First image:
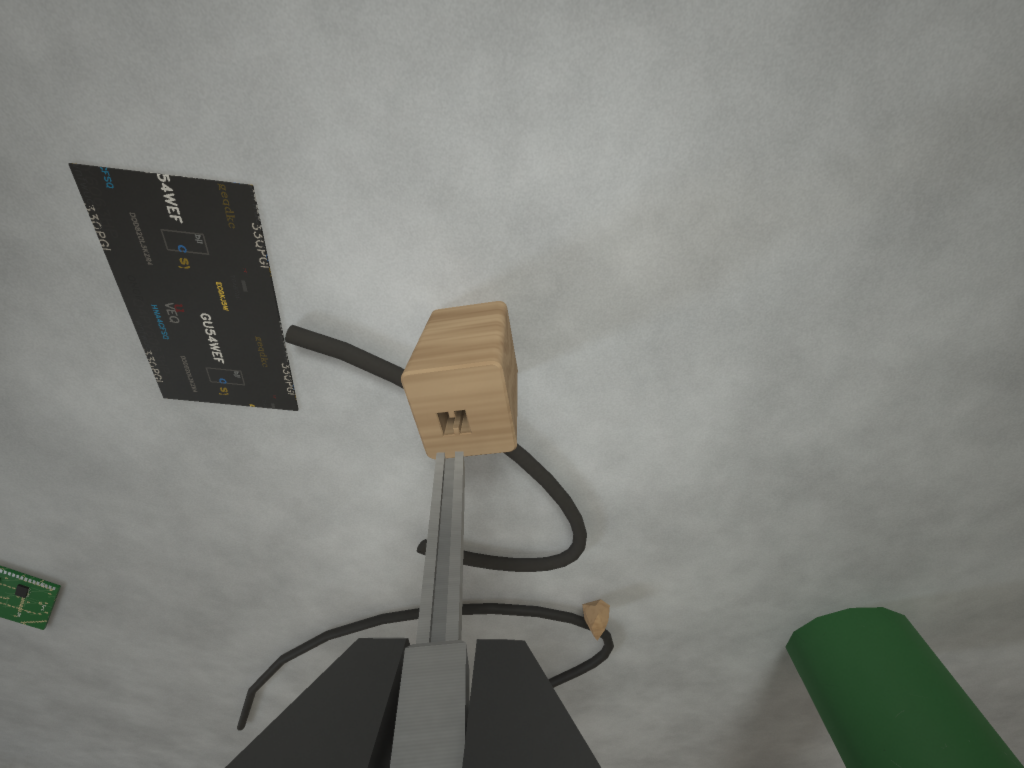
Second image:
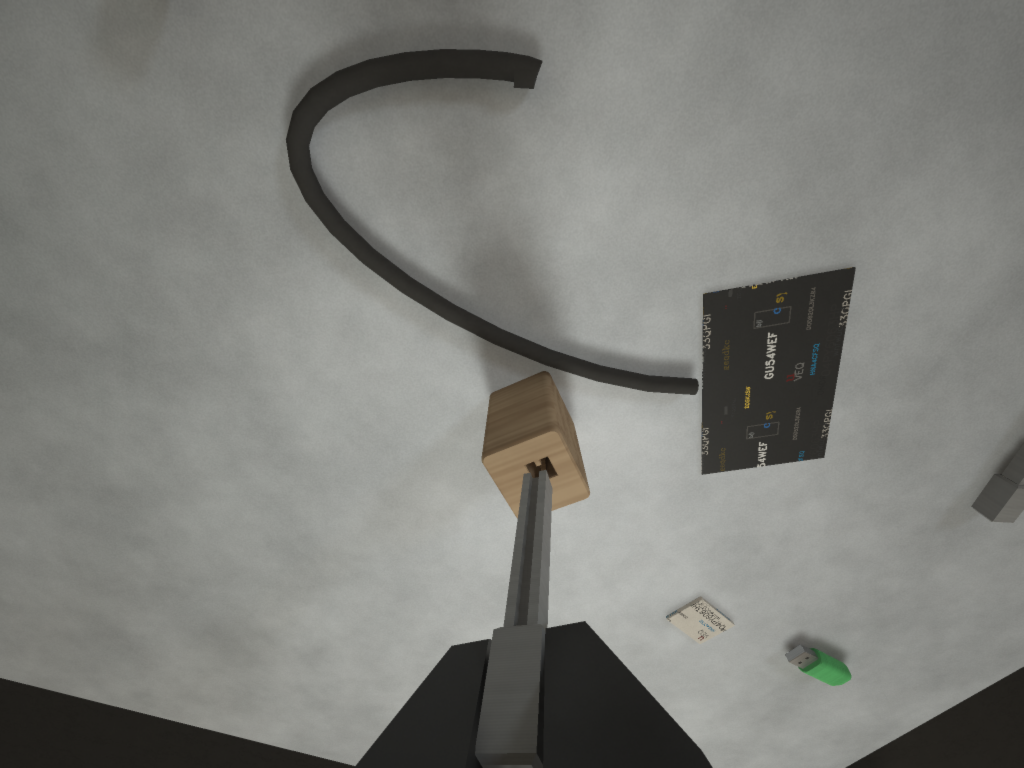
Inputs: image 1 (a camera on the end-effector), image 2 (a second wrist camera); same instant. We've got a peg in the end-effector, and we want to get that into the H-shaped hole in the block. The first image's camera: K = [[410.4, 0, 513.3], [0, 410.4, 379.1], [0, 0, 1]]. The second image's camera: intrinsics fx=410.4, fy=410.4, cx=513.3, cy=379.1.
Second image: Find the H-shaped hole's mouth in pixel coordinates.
(541, 470)
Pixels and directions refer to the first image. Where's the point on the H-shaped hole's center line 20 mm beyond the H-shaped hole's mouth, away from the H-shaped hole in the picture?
(442, 473)
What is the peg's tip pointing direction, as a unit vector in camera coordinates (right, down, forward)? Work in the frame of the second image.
[0.11, -0.44, 0.89]
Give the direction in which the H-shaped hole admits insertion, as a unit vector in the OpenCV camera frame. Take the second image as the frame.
[0.01, -0.43, 0.90]
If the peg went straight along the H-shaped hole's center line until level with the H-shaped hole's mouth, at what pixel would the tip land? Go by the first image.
(456, 436)
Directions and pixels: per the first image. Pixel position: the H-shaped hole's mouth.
(454, 423)
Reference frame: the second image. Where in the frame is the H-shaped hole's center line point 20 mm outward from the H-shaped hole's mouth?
(545, 514)
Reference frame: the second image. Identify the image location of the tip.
(538, 480)
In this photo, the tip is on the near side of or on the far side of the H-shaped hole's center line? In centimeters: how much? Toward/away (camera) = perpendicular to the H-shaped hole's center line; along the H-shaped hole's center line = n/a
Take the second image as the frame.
0.45 cm to the near side
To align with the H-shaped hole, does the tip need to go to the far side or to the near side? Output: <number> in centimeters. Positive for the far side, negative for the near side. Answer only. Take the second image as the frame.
0.45
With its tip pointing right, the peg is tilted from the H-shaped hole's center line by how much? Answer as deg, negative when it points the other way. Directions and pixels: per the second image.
5.7
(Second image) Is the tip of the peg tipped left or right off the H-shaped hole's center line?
Right
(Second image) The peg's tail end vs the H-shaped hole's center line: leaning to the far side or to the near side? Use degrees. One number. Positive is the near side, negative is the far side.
-0.5
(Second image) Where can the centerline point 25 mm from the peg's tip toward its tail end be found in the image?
(532, 546)
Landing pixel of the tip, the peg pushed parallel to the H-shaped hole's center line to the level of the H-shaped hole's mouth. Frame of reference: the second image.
(536, 459)
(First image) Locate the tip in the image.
(451, 461)
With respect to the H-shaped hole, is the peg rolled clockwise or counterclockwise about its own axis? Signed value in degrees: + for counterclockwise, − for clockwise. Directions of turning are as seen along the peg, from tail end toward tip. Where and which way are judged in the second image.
-8.5
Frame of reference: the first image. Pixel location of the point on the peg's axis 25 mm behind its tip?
(446, 540)
